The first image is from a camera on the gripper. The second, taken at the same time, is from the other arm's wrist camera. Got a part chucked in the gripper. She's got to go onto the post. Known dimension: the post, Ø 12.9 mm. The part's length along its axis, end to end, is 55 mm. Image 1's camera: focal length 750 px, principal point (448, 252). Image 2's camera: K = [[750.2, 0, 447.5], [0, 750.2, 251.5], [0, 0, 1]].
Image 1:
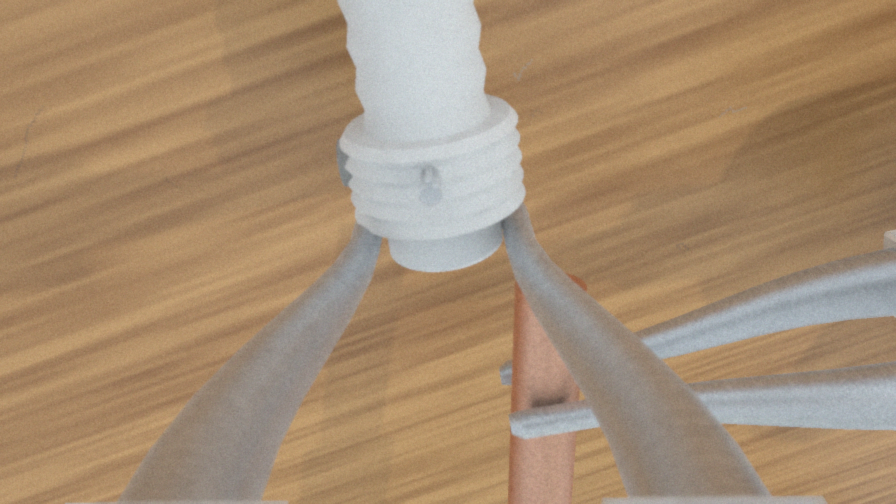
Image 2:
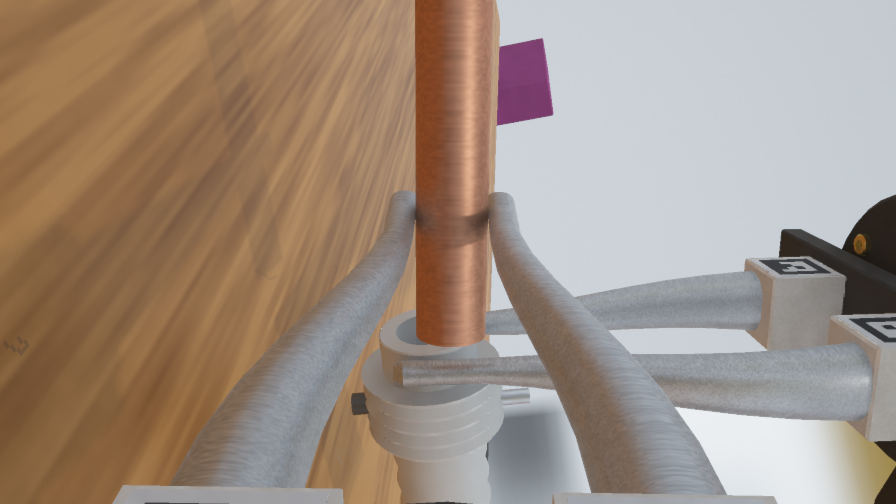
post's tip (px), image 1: (550, 285)
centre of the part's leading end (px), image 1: (446, 243)
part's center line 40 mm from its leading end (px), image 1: (411, 20)
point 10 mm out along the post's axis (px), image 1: (553, 233)
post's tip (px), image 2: (450, 333)
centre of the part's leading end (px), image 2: (426, 329)
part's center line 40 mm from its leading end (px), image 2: (443, 479)
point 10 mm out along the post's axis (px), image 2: (450, 383)
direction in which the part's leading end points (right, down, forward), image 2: [-0.09, -0.92, -0.39]
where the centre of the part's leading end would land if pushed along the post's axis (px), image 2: (426, 300)
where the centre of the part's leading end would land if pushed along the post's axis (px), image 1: (446, 275)
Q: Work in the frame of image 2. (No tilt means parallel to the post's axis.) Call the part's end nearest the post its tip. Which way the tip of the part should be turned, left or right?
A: It should be turned to the right.
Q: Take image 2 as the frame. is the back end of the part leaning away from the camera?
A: yes
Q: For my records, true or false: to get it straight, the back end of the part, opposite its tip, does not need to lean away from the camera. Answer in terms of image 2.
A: True
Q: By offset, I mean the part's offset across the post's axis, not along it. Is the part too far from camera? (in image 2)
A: Yes
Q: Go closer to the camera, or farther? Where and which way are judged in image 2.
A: Closer.
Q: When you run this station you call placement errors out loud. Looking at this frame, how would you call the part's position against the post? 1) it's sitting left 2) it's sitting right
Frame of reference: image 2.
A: 1
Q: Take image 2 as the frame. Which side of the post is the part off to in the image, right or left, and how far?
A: Left, 4.8 mm
